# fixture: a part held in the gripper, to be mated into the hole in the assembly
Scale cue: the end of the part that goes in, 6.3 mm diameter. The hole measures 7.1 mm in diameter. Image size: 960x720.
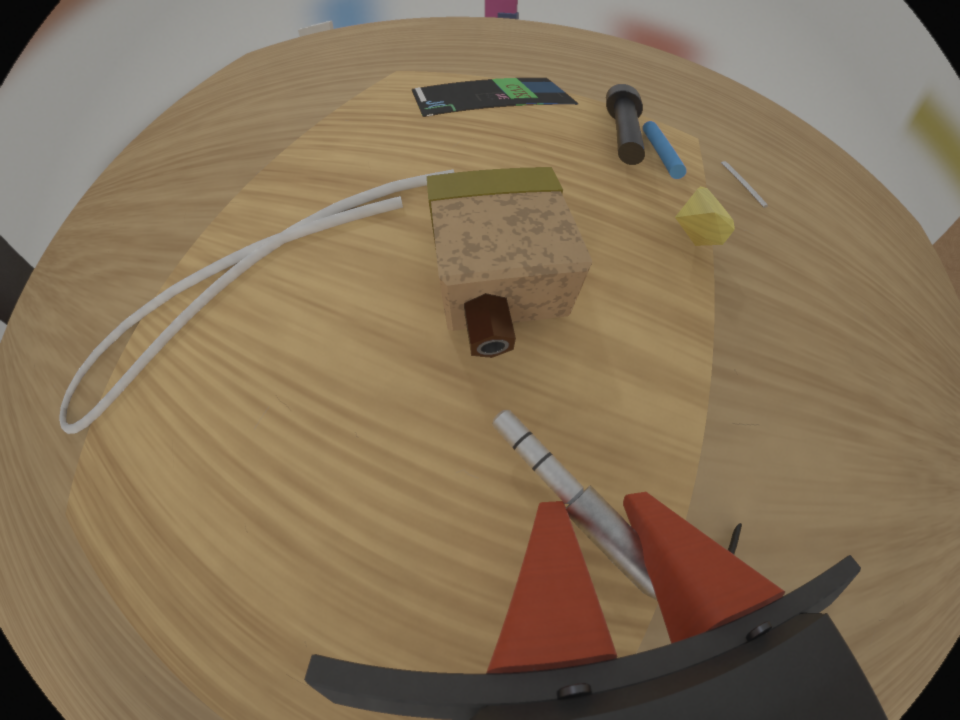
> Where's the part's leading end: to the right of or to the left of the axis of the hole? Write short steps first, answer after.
Tip at (499, 415), hole at (492, 347)
Gap along the axis ≈ 19.4 mm
Pushed straight in, it lands at (487, 351)
Its miss has a component of 5.8 px left
Scale that way ≈ 3.5 px/mm
Offset = 5.8 / 3.5 = 1.7 mm
So: left
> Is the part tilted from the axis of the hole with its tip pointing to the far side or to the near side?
far side
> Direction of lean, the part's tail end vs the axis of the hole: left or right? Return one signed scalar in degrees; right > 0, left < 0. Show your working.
Tip at (499, 415)
50 mm back along its center line: (629, 551)
If it were straight, that would be at (531, 599)
The difference has a component of 103.6 px right
At about 4.0 px/mm, that's 103.6 / 4.0 = 25.9 mm
Its tail end leans asin(25.9 / 50) = 31° that way, so its tip points left
So: 31
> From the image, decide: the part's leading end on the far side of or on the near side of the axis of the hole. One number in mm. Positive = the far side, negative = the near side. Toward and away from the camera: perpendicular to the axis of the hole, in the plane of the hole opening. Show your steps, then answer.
Tip at (499, 415), hole at (492, 347)
Gap along the axis ≈ 19.4 mm
Pushed straight in, it lands at (487, 351)
Its miss has a component of 2.6 px to the far side
Scale that way ≈ 1.48 px/mm
Offset = 2.6 / 1.48 = 1.8 mm
So: 1.8
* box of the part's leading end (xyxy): [492, 409, 505, 421]
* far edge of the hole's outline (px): (493, 352)
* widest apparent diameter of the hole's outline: 25 px
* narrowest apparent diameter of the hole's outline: 11 px
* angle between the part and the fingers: 51°
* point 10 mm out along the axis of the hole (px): (499, 380)
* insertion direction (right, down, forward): [-0.15, -0.90, 0.40]
